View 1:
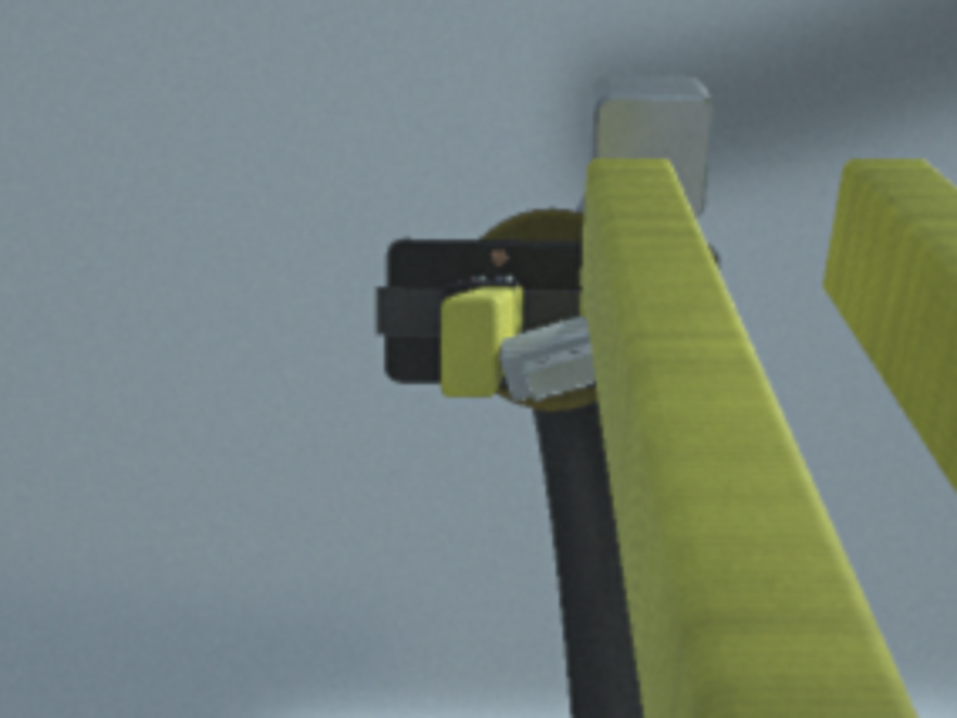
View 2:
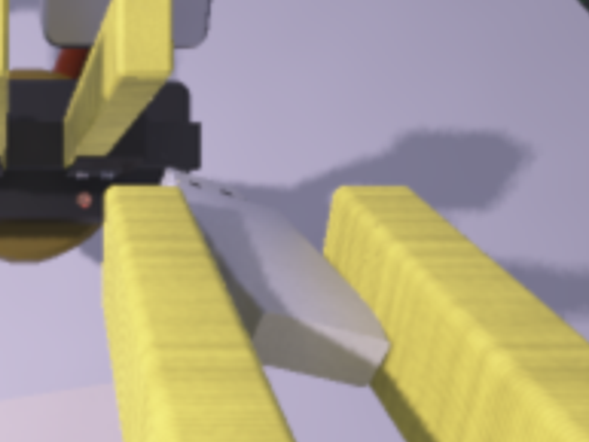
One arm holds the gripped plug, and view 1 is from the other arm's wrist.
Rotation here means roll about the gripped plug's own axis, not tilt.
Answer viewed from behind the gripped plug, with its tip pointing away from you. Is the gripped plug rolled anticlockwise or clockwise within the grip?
clockwise
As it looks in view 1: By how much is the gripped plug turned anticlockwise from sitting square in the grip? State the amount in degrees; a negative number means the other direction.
+17
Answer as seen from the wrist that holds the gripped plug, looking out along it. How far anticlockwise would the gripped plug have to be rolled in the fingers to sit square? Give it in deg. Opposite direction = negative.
+17
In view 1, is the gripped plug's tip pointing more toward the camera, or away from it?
toward
